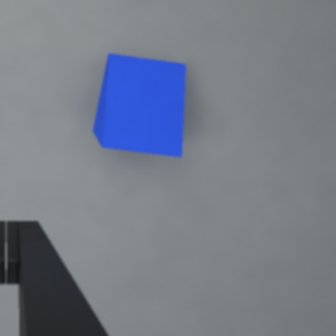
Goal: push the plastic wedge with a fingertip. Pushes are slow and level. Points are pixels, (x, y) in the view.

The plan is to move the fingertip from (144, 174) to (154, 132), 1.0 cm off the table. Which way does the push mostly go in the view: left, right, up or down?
up

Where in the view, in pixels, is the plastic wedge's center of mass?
(139, 112)

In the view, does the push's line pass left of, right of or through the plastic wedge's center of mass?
Right of it

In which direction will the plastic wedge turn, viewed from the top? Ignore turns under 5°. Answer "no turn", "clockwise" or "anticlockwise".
anticlockwise
